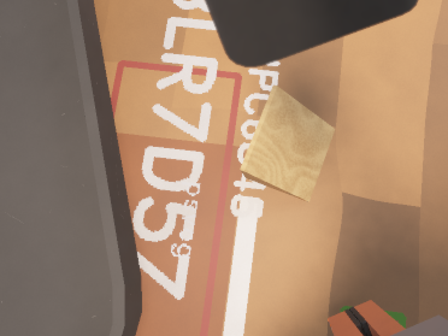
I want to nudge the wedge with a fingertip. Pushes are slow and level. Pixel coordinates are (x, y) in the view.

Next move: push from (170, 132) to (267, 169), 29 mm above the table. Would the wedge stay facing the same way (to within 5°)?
No
